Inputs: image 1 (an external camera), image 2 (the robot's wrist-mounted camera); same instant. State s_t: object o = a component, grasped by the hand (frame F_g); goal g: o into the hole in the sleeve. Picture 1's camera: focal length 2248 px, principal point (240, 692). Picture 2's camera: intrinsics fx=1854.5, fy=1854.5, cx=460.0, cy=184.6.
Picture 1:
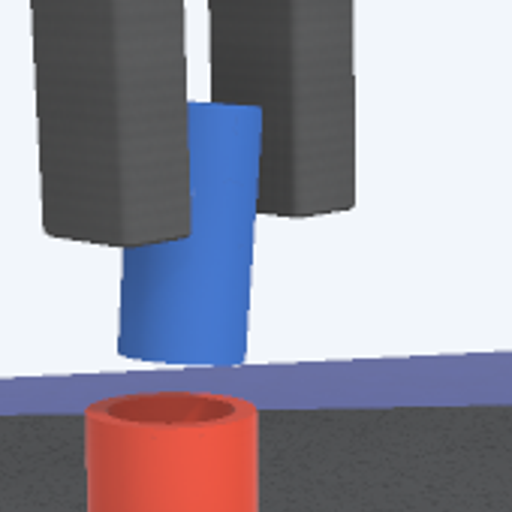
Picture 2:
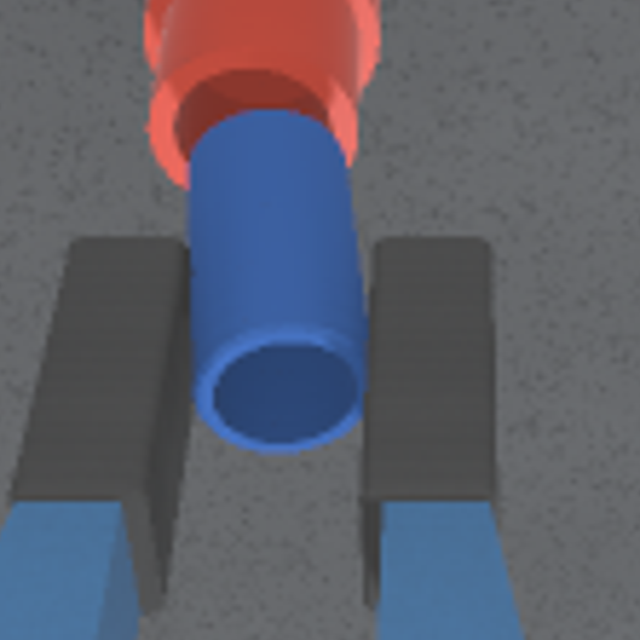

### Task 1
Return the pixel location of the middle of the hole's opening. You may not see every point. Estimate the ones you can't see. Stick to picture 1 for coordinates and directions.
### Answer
(170, 409)
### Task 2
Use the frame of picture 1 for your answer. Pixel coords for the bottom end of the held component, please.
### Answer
(181, 357)
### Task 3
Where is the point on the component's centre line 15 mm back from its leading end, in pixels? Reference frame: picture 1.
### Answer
(189, 226)
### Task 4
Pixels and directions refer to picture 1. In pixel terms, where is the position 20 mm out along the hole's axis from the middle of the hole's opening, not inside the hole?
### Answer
(168, 237)
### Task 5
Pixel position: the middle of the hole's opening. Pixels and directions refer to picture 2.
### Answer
(253, 132)
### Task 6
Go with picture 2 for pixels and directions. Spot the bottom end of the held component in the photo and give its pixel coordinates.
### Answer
(267, 173)
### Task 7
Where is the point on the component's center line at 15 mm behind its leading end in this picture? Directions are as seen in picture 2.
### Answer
(276, 280)
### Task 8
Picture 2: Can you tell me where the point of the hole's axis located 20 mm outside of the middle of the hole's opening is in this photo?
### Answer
(241, 273)
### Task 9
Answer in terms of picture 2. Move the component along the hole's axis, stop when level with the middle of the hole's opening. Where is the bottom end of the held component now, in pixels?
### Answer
(270, 133)
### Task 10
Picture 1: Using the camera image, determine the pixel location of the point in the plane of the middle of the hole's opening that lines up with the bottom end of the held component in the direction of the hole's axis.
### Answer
(182, 407)
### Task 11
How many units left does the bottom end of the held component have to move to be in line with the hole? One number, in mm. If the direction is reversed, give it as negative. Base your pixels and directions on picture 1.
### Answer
+1.3
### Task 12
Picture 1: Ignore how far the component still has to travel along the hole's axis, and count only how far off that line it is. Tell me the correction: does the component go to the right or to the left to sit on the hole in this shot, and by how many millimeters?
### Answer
To the left, 1.3 millimeters
